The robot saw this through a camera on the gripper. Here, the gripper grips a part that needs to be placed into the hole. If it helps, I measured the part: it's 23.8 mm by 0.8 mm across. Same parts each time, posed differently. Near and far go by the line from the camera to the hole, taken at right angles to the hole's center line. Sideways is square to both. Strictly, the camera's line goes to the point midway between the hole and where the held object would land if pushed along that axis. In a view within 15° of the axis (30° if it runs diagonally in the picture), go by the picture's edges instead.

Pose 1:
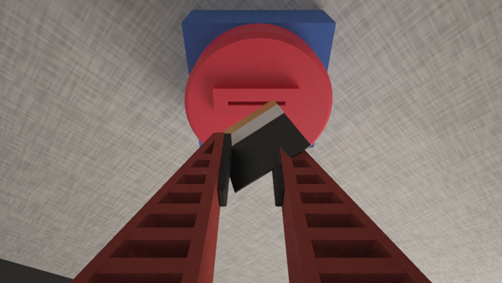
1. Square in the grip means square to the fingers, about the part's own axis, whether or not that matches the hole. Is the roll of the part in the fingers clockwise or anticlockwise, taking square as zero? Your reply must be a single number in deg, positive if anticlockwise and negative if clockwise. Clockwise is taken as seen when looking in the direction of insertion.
29

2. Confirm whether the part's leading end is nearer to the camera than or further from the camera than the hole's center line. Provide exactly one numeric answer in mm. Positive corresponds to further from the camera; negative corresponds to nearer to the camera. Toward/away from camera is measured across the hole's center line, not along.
-3.7

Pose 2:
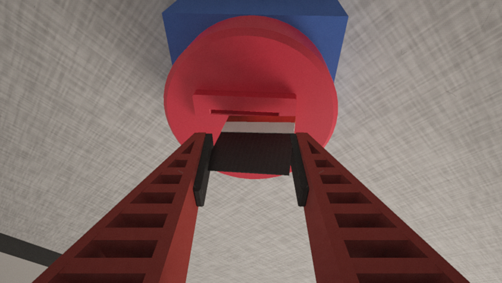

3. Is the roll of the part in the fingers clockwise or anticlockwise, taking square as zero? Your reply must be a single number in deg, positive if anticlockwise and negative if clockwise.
7

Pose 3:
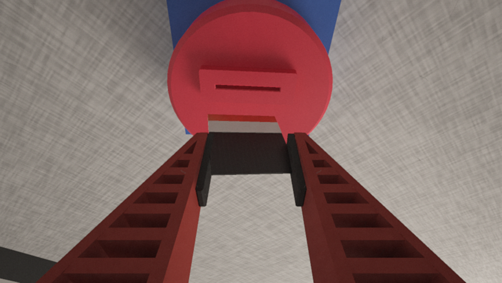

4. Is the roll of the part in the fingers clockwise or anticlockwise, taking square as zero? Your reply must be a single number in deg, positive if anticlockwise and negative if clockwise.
-8

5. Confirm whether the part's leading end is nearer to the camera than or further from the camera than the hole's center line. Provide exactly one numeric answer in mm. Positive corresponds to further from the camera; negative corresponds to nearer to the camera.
4.7

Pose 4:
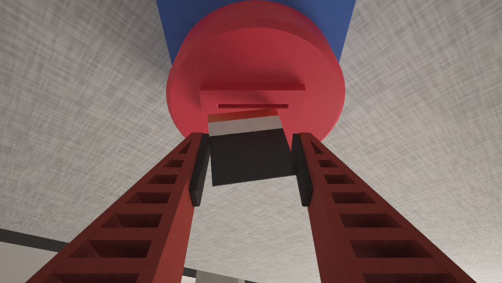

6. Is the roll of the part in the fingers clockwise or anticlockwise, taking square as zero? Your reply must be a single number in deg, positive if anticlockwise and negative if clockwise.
0

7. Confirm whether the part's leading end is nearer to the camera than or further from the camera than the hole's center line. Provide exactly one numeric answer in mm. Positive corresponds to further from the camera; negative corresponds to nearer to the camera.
0.5

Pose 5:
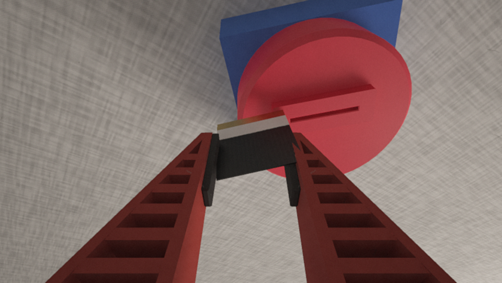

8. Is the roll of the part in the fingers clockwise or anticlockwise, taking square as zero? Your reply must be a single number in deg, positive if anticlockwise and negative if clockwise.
11

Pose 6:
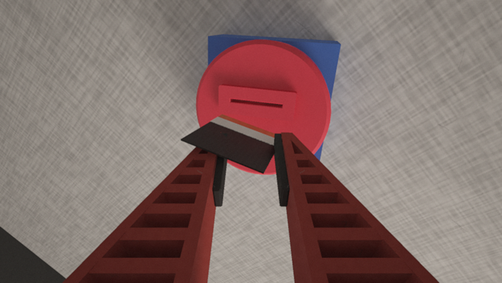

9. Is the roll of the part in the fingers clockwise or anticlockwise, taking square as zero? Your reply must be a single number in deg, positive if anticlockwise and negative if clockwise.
-16

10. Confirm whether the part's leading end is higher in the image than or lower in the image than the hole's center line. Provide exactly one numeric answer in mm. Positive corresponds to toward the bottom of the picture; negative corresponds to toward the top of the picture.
2.4

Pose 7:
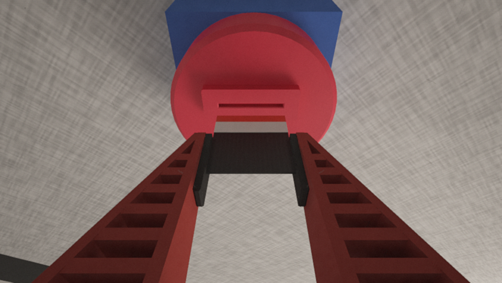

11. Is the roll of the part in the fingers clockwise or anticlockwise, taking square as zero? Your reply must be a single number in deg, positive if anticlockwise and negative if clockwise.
0

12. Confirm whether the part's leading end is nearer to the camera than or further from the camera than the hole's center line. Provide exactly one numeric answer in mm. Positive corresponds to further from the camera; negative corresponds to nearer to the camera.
0.0

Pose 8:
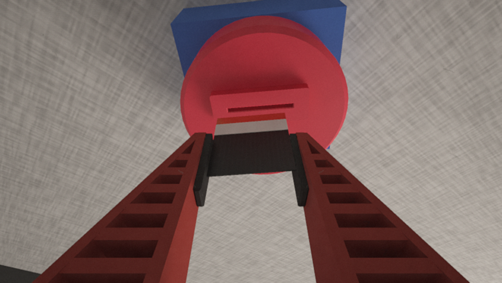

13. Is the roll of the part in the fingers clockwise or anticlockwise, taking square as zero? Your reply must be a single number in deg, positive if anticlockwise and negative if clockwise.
6

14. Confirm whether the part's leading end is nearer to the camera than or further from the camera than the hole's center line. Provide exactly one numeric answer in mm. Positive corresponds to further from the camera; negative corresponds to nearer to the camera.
-0.2
